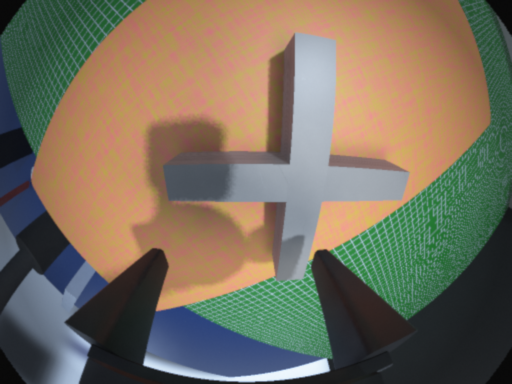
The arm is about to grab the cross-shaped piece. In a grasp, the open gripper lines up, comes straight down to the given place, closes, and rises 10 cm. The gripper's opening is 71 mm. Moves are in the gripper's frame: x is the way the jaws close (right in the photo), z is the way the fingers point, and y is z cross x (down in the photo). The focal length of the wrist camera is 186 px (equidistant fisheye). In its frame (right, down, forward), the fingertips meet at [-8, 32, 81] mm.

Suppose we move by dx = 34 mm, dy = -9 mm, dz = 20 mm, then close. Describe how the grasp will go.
It's held firmly, and lifts cleanly.

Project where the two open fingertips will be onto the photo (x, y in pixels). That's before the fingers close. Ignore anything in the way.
[235, 222] and [357, 218]

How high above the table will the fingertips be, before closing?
23 mm

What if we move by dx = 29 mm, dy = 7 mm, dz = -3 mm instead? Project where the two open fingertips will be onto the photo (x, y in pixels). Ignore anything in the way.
[225, 275] and [360, 264]

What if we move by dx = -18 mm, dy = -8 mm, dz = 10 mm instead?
[139, 231] and [273, 236]

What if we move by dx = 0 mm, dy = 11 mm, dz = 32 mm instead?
[186, 235] and [296, 235]

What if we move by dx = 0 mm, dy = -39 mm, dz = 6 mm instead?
[152, 178] and [323, 178]

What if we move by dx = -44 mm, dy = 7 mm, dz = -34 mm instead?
[79, 299] and [212, 336]

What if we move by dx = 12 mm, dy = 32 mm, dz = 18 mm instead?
[205, 274] and [313, 272]

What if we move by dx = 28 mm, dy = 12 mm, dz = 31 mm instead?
[228, 239] and [334, 236]
